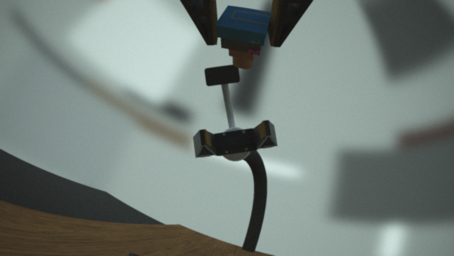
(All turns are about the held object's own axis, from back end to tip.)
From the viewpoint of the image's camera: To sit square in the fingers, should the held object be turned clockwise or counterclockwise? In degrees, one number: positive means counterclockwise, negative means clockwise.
15
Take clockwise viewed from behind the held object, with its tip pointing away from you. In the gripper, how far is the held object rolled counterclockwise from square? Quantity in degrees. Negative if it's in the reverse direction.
-15
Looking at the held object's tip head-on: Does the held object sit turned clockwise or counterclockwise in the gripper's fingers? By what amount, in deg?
Counterclockwise, 15 degrees
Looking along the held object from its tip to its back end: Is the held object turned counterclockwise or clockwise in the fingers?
Counterclockwise
